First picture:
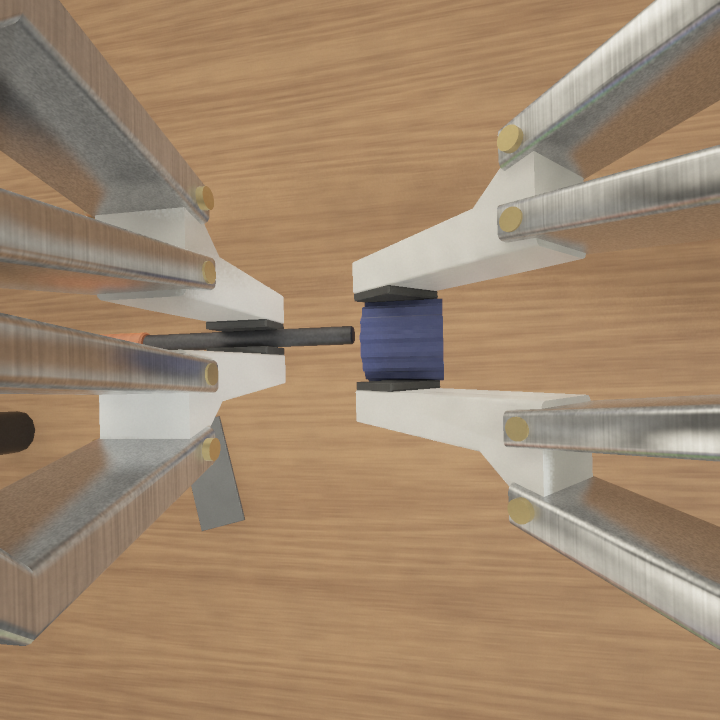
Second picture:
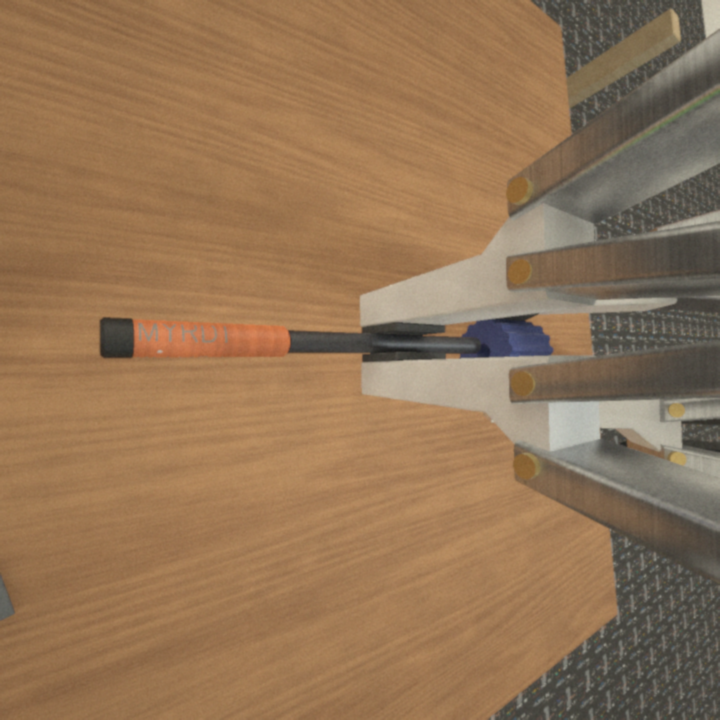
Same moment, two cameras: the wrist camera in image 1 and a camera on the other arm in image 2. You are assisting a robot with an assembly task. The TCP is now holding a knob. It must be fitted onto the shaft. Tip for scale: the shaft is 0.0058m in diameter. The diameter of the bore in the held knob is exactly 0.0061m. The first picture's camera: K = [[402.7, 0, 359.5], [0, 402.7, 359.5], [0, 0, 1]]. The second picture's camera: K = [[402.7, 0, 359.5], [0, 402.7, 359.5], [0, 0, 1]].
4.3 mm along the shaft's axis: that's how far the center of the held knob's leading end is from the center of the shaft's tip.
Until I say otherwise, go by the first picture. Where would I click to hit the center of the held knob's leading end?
(367, 341)

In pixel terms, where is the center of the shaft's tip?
(353, 335)

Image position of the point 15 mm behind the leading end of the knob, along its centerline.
(416, 340)

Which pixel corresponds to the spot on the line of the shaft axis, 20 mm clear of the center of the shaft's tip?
(419, 332)

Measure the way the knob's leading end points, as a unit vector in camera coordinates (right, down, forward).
[-0.98, 0.02, 0.20]

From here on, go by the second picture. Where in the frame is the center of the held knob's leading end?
(483, 352)

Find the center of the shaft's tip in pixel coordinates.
(475, 345)

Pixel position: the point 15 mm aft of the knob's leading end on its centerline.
(510, 352)

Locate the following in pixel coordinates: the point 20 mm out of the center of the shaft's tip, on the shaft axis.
(510, 346)

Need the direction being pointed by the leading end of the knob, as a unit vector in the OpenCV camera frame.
[-0.84, 0.00, -0.54]

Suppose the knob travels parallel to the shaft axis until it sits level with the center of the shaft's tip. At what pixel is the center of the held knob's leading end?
(475, 352)

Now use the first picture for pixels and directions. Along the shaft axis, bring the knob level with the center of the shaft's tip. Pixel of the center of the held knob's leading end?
(353, 342)
